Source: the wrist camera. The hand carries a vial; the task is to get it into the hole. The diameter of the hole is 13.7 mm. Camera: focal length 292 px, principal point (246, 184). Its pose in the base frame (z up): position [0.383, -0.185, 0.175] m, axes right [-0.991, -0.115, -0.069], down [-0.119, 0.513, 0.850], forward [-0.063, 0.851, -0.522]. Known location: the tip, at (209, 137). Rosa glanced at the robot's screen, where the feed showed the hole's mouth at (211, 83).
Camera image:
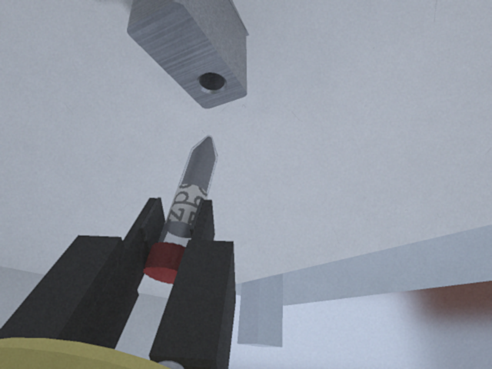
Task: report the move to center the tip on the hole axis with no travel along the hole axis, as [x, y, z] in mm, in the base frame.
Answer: [0.1, 1.4, -0.2]
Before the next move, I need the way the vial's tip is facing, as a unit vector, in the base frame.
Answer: [-0.08, 0.10, -0.99]
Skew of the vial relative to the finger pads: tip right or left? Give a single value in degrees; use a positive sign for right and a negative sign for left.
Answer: 4
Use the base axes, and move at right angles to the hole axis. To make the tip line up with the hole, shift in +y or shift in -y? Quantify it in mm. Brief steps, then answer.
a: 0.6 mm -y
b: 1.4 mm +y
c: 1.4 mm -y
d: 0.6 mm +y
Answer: Move right ≈ 0.0 mm, along [-0.99, 0.02, -0.10]
Move away from the camera ≈ 1.4 mm, along [0.04, 0.99, -0.14]
y: 0.0 × 0.02 + 1.4 × 0.99 = 1.4 mm
Final answer: b
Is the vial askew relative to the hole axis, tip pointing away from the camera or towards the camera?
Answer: Away
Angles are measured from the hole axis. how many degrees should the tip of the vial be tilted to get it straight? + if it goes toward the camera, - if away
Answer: +14°
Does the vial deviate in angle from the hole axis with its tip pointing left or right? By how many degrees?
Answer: Right, 10°
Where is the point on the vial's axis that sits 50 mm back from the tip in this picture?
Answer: (181, 228)
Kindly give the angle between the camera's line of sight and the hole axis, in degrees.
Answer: 49°
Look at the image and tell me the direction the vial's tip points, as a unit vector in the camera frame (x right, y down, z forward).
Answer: [0.13, -0.78, 0.61]
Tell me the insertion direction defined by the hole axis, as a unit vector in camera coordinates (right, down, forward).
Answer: [-0.01, -0.92, 0.38]
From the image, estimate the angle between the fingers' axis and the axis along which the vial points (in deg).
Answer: 21°
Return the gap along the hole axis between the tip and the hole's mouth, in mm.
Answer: 34.0 mm
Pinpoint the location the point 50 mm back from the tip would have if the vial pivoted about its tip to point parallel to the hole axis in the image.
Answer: (204, 240)
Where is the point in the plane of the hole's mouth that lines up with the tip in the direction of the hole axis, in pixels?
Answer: (212, 81)
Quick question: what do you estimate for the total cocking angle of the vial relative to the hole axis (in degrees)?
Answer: 17°
